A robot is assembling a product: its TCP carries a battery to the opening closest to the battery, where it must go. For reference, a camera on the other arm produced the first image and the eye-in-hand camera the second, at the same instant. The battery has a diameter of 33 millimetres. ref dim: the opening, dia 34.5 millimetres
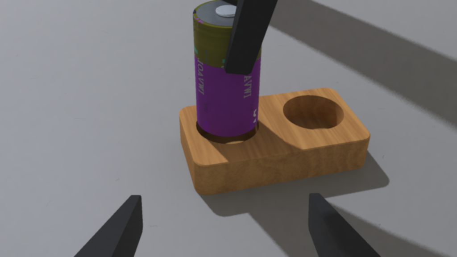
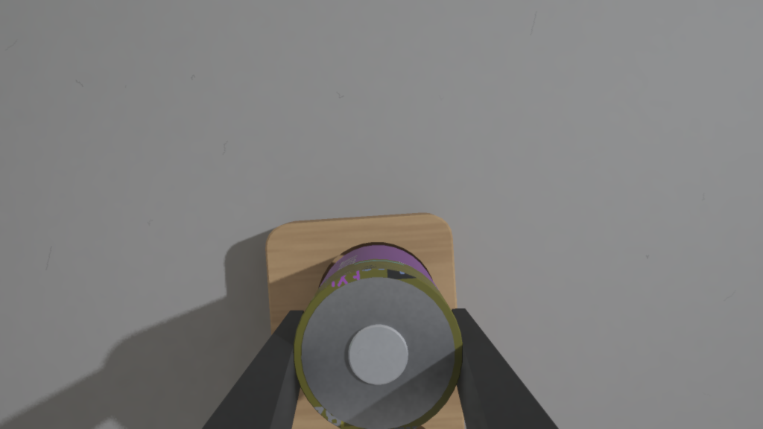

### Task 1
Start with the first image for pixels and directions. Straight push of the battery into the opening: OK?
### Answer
Yes. It's lined up and straight, so push it straight in.
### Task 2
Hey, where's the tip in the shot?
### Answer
(227, 118)
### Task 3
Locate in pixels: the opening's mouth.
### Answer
(227, 124)
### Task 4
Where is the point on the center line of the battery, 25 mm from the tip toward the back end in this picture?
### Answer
(227, 78)
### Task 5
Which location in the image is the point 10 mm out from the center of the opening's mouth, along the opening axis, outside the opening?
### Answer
(227, 109)
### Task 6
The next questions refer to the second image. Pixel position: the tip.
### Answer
(377, 303)
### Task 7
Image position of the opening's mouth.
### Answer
(376, 301)
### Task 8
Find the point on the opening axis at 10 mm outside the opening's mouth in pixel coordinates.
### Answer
(376, 307)
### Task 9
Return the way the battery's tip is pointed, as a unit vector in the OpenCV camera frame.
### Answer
[-0.01, -0.03, 1.00]
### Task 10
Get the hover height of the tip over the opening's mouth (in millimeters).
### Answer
3.7
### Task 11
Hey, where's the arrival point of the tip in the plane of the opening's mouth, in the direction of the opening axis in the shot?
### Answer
(377, 301)
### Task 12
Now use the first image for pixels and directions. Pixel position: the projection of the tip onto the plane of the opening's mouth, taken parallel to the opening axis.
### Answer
(227, 123)
